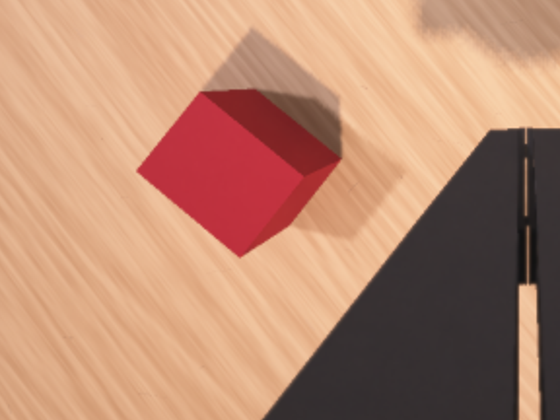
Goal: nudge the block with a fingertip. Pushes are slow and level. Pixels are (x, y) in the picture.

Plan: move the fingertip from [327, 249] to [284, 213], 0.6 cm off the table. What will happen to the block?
It slides, and turns clockwise by about 15° (seen from above).
